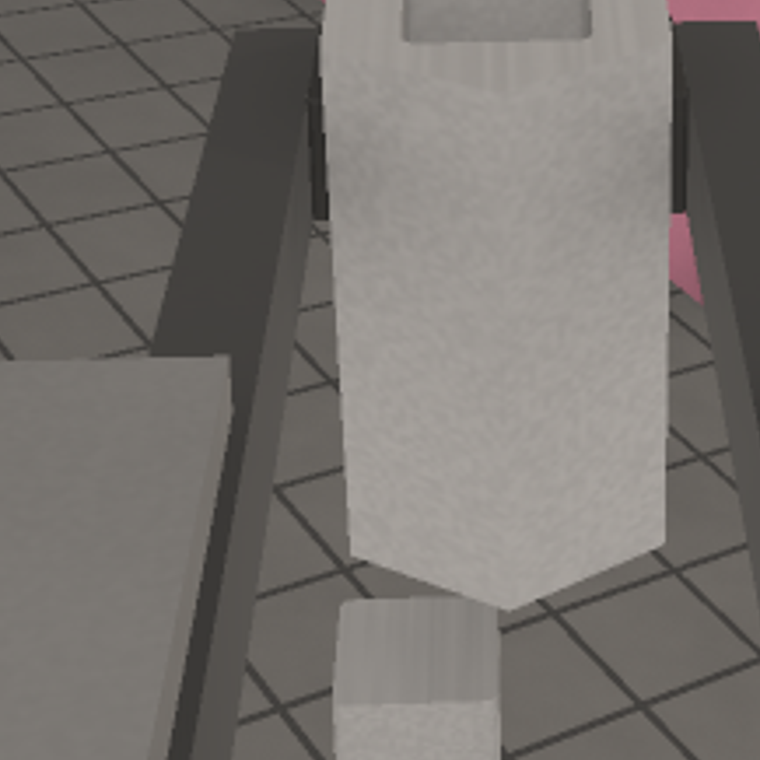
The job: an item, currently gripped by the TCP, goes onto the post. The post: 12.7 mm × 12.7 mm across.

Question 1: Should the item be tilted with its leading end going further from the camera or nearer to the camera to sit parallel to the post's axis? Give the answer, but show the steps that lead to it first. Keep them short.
Leading end at (507, 495)
30 mm back along its center line: (499, 165)
If it were straight, that would be at (500, 156)
The difference has a component of 8.8 px nearer to the camera
At about 6.32 px/mm, that's 8.8 / 6.32 = 1.4 mm
Its back end leans asin(1.4 / 30) = 3° that way, so its leading end points further from the camera
So: nearer

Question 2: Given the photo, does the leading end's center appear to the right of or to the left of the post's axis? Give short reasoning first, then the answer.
Leading end at (507, 495), post at (417, 648)
Gap along the axis ≈ 11.2 mm
Pushed straight on, it lands at (509, 611)
Its miss has a component of 93.0 px to the right
Scale that way ≈ 12.6 px/mm
Offset = 93.0 / 12.6 = 7.4 mm
So: right

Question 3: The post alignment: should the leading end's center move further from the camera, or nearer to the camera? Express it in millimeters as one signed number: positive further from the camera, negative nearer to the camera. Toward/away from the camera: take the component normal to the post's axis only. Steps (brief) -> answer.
Leading end at (507, 495), post at (417, 648)
Gap along the axis ≈ 11.2 mm
Pushed straight on, it lands at (509, 611)
Its miss has a component of 33.2 px further from the camera
Scale that way ≈ 8.13 px/mm
Offset = 33.2 / 8.13 = 4.1 mm
So: -4.1

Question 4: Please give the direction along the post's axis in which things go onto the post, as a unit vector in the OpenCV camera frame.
[-0.01, 0.91, 0.40]

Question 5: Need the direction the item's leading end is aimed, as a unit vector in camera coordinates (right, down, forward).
[-0.01, 0.89, 0.45]

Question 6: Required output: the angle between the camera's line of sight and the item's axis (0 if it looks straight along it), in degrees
52

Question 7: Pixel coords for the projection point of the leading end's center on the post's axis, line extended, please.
(412, 531)
